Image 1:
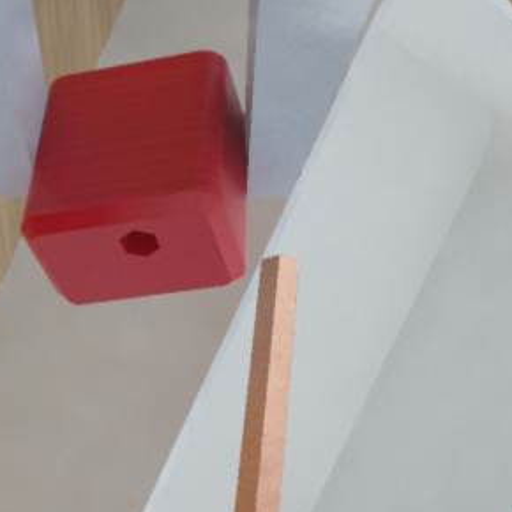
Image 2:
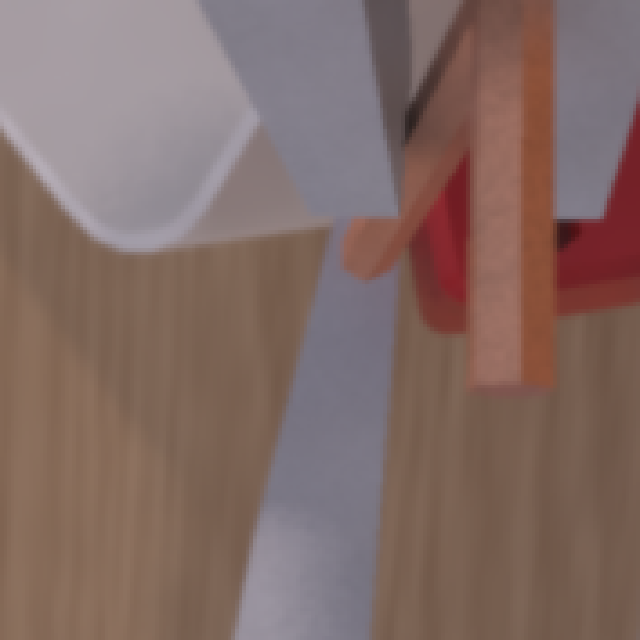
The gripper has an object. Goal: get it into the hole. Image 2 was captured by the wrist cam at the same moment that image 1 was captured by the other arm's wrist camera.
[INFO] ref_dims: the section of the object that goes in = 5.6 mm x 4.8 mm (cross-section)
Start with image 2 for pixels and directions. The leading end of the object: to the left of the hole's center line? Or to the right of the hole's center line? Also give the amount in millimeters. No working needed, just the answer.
Left, 19.6 mm
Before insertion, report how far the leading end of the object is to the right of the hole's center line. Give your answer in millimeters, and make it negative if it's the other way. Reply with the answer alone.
-19.6
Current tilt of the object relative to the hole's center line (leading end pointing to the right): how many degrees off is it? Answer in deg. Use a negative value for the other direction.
-5
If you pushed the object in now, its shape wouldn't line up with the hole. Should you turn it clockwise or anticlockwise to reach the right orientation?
Turn it anticlockwise.
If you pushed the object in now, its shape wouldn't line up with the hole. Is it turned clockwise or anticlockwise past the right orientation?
It's turned clockwise past it.
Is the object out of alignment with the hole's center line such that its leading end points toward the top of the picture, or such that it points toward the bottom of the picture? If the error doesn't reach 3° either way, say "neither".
Down
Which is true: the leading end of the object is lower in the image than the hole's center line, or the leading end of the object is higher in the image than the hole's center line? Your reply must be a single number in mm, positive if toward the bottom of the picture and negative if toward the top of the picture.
5.1
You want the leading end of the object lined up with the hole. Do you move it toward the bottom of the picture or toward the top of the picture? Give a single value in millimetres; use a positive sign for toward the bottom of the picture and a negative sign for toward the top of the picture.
-5.1
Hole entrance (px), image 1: [140, 243]
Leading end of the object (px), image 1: [280, 264]
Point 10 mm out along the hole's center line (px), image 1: [134, 300]
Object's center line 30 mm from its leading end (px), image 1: [259, 484]
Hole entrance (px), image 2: [554, 223]
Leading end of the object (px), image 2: [365, 256]
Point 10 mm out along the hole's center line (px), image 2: [567, 207]
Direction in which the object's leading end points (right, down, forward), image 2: [-0.23, 0.21, 0.95]
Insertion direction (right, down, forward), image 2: [-0.15, 0.13, 0.98]
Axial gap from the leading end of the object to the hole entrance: 8.4 mm
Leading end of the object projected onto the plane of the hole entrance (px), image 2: [362, 268]
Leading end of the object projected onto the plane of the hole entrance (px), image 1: [279, 216]
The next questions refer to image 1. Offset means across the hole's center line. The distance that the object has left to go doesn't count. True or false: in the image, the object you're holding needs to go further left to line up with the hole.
True
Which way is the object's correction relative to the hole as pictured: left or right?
Left
